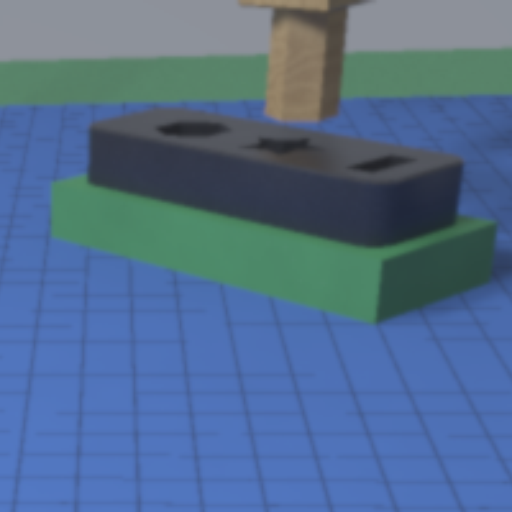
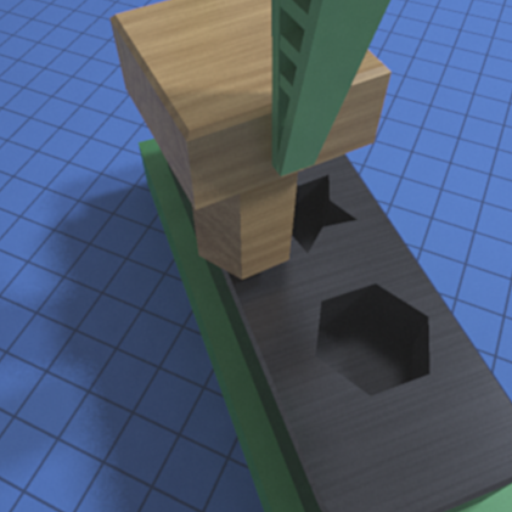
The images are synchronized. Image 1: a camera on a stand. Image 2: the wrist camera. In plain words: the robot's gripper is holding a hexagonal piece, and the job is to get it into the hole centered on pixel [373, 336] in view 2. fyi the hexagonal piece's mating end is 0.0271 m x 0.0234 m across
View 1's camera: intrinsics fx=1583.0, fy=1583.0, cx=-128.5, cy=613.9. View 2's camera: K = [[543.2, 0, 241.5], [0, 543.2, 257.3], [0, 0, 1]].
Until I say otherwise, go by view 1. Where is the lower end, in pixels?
(301, 115)
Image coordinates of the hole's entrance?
(193, 129)
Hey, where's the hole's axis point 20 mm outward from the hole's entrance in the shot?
(195, 75)
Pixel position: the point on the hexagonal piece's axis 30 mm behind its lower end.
(308, 31)
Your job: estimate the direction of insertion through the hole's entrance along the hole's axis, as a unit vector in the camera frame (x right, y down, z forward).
[0.05, 0.88, 0.48]
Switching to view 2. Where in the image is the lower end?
(245, 236)
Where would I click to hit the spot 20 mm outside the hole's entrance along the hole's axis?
(390, 294)
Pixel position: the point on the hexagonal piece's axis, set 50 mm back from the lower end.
(243, 78)
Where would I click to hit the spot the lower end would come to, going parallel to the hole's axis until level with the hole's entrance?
(245, 251)
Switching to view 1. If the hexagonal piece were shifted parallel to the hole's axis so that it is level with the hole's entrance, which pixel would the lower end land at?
(300, 132)
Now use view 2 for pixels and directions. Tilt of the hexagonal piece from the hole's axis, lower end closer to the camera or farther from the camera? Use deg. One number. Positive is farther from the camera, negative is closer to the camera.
0
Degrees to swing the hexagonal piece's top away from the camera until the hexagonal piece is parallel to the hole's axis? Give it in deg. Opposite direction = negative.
0
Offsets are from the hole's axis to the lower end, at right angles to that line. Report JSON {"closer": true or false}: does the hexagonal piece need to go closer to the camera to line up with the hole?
{"closer": true}
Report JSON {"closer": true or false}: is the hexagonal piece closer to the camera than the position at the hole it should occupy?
{"closer": false}
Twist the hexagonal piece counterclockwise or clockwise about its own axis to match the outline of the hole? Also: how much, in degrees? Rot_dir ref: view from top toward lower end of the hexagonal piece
Clockwise, 6°
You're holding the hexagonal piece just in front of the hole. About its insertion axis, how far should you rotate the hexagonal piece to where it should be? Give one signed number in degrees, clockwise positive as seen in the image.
+6°
